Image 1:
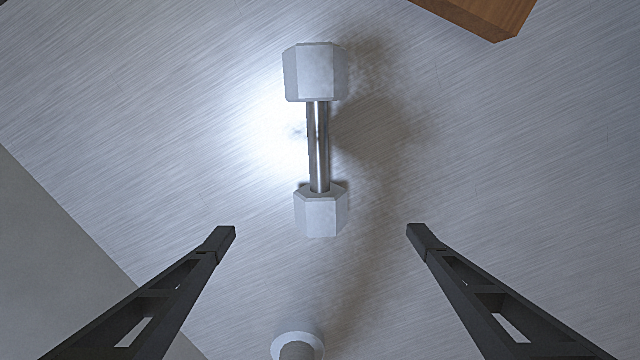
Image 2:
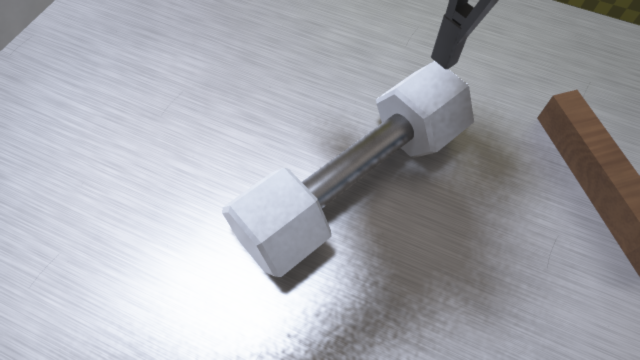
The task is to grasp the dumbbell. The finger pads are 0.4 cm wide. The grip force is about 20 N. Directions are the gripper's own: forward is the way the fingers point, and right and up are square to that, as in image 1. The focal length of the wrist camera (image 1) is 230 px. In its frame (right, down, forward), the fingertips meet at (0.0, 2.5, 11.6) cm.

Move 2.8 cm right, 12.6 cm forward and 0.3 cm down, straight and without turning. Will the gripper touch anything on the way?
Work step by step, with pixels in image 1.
Path of the gripper's tip: (320, 230) to (347, 168)
Height above the table: 18.5 cm to 5.8 cm
Nothing is in the way.
Answer: No
